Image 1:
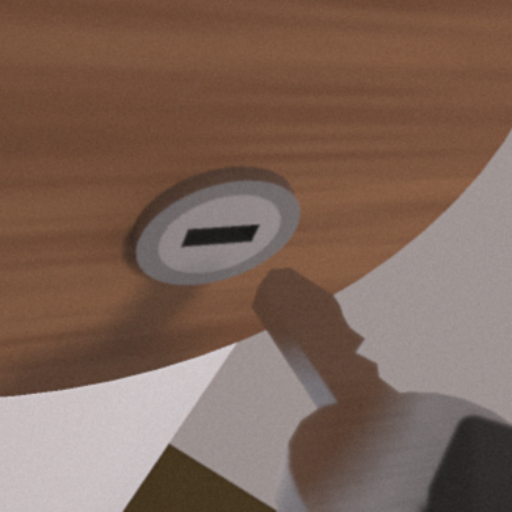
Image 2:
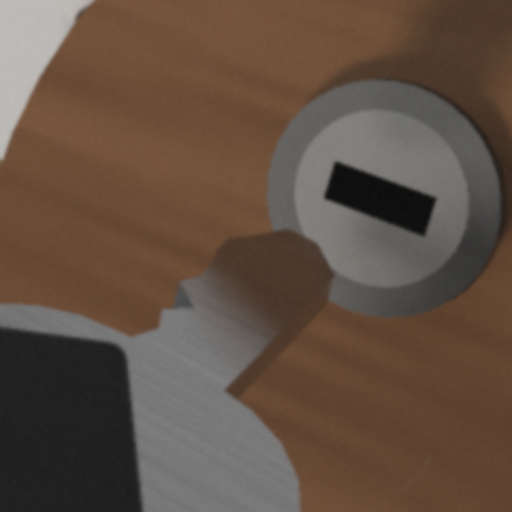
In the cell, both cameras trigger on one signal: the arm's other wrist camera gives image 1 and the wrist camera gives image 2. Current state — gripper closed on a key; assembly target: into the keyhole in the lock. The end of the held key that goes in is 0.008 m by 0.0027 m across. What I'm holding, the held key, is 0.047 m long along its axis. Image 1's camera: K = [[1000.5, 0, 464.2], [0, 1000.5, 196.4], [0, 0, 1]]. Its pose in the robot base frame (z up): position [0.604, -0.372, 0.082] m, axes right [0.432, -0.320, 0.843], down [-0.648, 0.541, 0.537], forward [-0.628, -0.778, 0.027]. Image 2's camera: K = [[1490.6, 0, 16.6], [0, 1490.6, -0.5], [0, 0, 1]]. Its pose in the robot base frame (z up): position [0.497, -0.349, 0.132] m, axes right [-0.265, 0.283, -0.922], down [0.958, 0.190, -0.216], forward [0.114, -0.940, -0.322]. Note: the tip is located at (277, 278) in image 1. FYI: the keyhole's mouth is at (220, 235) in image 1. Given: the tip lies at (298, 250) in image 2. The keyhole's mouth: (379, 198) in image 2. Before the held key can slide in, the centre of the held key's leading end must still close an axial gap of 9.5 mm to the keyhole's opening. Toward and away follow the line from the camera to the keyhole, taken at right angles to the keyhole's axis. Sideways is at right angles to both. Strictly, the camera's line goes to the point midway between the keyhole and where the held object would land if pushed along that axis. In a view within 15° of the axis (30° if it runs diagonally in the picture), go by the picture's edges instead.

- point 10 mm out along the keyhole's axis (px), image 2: (340, 209)

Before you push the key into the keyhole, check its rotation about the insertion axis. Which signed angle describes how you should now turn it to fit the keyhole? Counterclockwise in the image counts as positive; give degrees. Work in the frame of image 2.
+5°
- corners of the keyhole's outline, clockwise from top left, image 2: (335, 160), (437, 197), (424, 237), (323, 198)

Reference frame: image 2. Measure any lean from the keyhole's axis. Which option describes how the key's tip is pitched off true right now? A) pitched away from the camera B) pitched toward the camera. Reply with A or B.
B

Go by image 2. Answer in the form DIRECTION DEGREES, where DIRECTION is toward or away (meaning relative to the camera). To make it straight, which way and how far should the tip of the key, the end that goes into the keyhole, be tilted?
away 11
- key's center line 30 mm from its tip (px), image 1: (418, 478)
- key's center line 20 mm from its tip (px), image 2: (169, 371)

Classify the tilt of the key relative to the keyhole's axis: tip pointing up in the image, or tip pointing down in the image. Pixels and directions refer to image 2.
up

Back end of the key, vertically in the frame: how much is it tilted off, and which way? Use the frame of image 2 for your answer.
14°, down
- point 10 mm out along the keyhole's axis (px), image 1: (248, 307)
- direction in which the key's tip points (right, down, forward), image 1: [-0.53, -0.53, 0.66]
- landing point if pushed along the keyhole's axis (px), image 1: (250, 210)
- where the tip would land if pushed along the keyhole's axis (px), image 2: (337, 237)

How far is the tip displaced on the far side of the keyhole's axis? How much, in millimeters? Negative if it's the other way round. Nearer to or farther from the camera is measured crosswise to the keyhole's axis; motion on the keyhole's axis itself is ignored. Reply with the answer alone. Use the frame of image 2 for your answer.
4.3
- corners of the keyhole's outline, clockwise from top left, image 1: (187, 228), (260, 223), (251, 241), (180, 247)
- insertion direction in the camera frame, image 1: [-0.42, -0.76, 0.50]
